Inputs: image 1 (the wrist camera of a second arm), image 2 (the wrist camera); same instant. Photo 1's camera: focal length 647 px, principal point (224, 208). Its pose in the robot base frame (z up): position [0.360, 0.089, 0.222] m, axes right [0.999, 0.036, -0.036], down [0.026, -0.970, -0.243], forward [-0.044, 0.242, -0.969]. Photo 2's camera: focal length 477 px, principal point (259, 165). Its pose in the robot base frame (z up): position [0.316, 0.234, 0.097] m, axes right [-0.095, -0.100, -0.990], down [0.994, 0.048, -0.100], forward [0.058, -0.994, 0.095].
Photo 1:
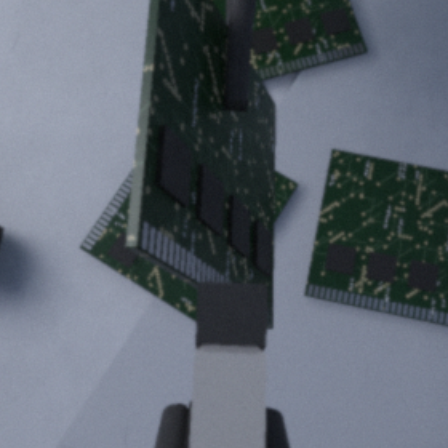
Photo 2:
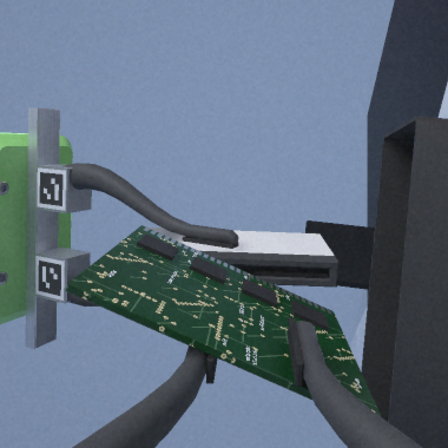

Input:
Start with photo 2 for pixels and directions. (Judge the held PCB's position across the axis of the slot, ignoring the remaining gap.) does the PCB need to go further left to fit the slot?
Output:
yes
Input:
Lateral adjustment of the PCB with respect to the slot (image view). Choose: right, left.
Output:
Left
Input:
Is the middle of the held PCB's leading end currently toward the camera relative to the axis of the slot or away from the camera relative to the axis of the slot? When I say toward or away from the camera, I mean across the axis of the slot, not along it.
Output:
Toward
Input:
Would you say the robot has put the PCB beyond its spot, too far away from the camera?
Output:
No
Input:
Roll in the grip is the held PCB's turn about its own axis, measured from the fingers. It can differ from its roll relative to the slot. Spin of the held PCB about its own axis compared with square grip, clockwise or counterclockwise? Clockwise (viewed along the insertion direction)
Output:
Clockwise
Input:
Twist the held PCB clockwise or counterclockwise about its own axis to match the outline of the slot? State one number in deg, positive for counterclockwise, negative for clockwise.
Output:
+22
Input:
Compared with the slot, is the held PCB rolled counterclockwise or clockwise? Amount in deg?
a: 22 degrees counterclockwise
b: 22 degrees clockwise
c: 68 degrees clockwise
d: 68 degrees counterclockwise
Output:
b
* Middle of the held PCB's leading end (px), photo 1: (216, 298)
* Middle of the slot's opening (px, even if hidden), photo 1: (226, 331)
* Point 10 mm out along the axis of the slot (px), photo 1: (228, 271)
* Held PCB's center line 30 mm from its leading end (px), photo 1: (223, 138)
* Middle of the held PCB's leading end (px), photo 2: (237, 270)
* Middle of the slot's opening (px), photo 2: (227, 270)
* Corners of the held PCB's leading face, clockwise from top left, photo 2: (145, 226), (330, 309), (327, 314), (142, 231)
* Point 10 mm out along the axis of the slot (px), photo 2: (225, 280)
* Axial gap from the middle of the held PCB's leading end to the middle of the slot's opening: 6 mm
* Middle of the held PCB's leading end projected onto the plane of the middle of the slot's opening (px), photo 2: (237, 265)
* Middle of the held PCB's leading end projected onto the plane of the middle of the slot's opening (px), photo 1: (215, 334)
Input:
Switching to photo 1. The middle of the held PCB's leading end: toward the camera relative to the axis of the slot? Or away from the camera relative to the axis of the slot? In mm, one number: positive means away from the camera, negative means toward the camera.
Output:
+3
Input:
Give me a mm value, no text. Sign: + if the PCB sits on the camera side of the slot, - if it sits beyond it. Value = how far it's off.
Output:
-3
